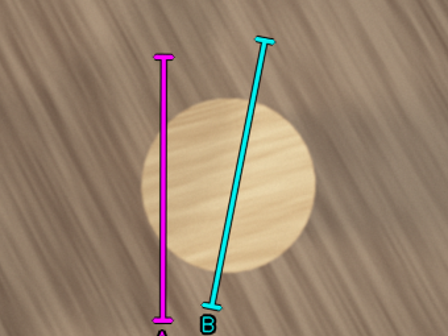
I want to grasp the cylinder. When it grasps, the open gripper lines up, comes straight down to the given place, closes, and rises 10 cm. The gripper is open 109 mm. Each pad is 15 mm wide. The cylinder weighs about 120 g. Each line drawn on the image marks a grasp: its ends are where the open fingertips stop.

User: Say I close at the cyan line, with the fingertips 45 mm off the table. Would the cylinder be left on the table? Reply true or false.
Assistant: false
